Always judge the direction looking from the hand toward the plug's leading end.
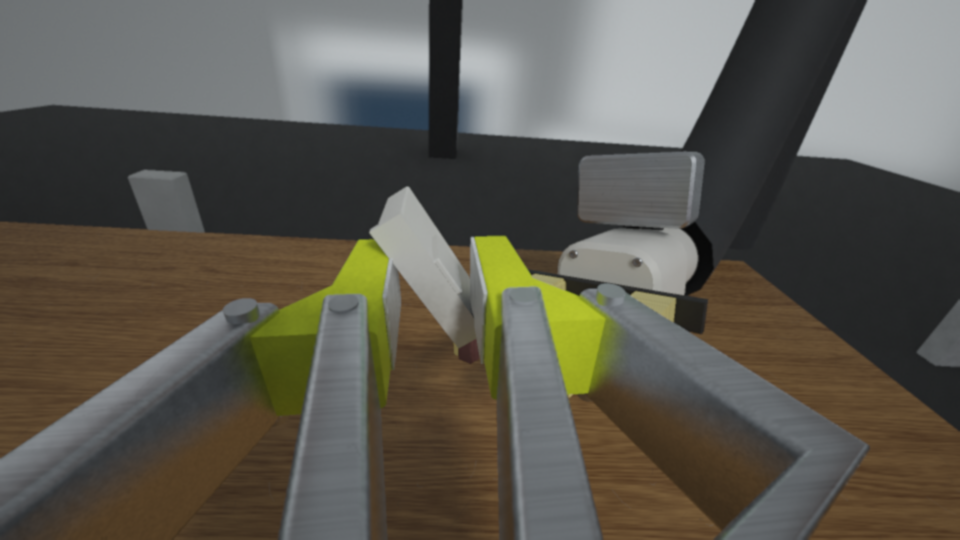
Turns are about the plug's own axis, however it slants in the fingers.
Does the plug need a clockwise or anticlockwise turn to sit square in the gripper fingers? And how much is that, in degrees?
Clockwise, 31°

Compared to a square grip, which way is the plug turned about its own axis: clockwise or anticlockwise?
Anticlockwise
